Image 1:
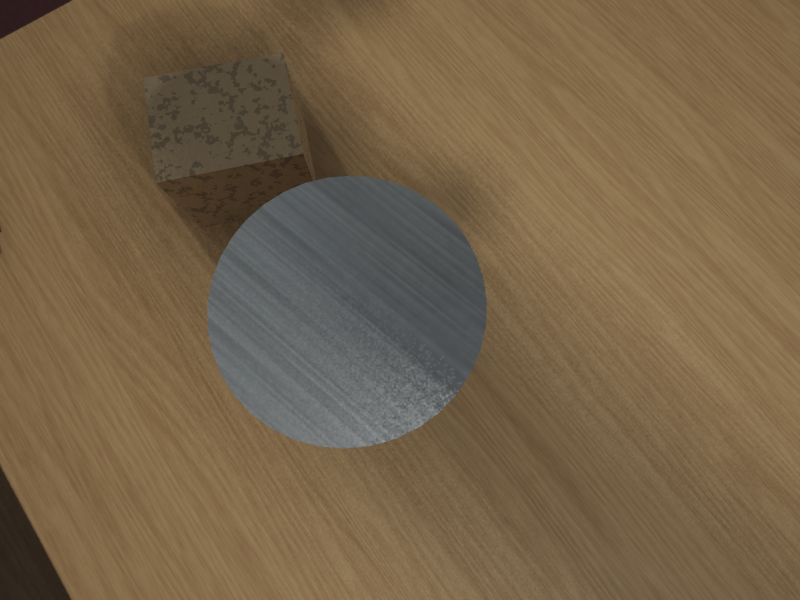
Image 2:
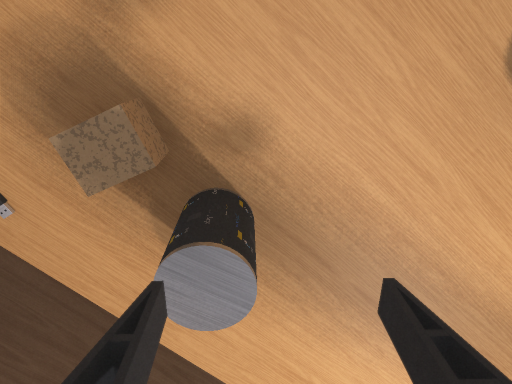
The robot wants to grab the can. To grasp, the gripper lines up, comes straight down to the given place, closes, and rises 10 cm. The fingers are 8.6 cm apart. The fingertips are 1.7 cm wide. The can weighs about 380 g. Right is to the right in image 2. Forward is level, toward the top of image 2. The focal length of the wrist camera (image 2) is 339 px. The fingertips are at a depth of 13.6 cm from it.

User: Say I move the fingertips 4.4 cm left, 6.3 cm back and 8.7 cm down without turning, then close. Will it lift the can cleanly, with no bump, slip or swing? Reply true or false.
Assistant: false

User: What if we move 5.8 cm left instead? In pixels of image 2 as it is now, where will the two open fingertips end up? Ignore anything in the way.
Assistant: [17, 300] and [236, 298]

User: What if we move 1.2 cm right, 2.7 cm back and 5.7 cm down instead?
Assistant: [212, 271] and [358, 269]
